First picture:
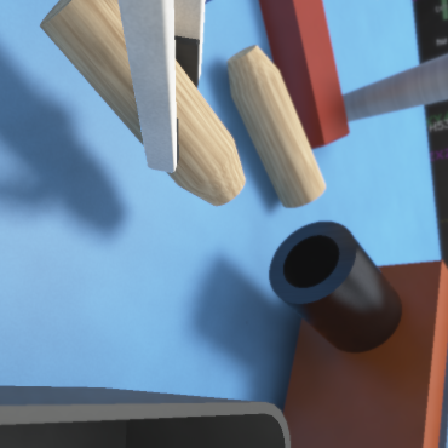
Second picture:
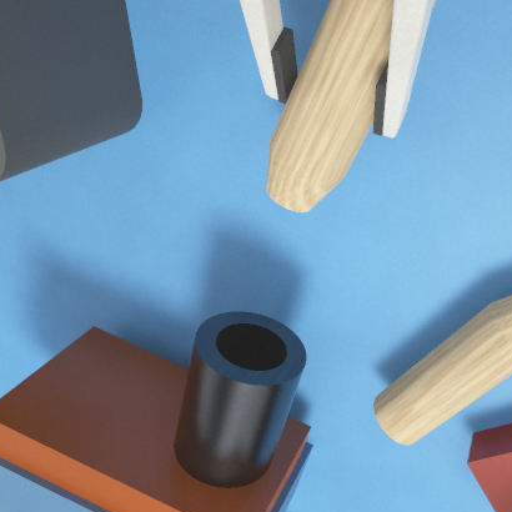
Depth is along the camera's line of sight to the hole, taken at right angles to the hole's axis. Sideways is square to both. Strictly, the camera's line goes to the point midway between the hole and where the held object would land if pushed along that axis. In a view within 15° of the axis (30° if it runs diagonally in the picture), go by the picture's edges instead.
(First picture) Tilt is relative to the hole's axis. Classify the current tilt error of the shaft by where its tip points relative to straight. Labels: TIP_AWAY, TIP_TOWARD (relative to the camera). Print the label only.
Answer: TIP_TOWARD
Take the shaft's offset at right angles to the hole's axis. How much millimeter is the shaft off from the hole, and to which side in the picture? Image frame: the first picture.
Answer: 3.5 mm to the left
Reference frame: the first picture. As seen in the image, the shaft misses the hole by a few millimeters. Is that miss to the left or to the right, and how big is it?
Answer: To the left, 3.5 mm
